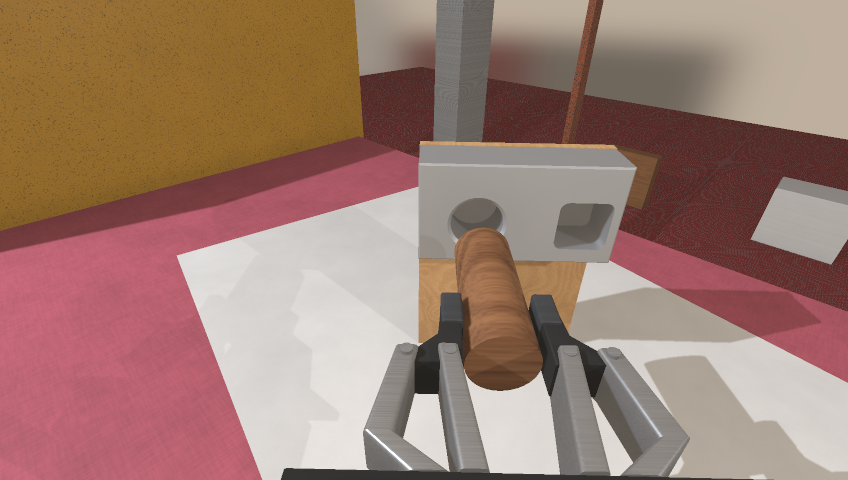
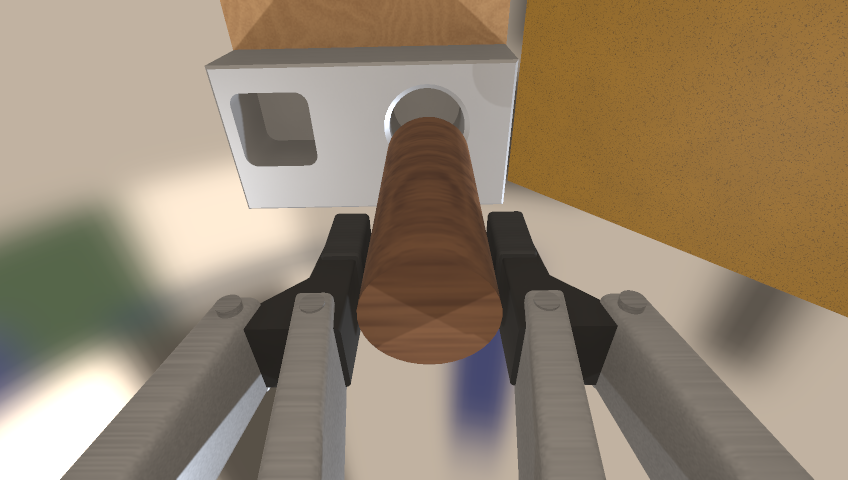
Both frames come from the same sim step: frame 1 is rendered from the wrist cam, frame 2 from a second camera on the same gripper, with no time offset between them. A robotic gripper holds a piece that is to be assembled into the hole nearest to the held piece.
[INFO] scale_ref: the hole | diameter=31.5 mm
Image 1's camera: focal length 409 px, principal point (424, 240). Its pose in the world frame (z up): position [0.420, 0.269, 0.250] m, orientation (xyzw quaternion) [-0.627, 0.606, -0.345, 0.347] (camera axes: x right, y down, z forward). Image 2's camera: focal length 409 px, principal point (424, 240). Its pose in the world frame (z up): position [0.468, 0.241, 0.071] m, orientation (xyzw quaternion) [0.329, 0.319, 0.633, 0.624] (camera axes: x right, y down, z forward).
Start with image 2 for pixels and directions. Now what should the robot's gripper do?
It's lined up and straight, so slide it straight in.
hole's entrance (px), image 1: (477, 224)
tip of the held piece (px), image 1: (481, 251)
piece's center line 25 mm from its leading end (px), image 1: (486, 279)
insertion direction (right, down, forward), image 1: [0.03, -0.52, 0.85]
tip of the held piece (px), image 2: (428, 157)
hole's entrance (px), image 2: (427, 128)
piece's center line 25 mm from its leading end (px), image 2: (428, 191)
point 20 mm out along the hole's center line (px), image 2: (427, 147)
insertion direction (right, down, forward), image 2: [0.00, -0.58, 0.82]
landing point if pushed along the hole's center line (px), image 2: (427, 128)
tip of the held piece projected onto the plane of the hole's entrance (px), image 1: (477, 224)
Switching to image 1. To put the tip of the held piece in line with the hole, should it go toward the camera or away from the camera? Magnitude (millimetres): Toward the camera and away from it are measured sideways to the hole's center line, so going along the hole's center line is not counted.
0 mm
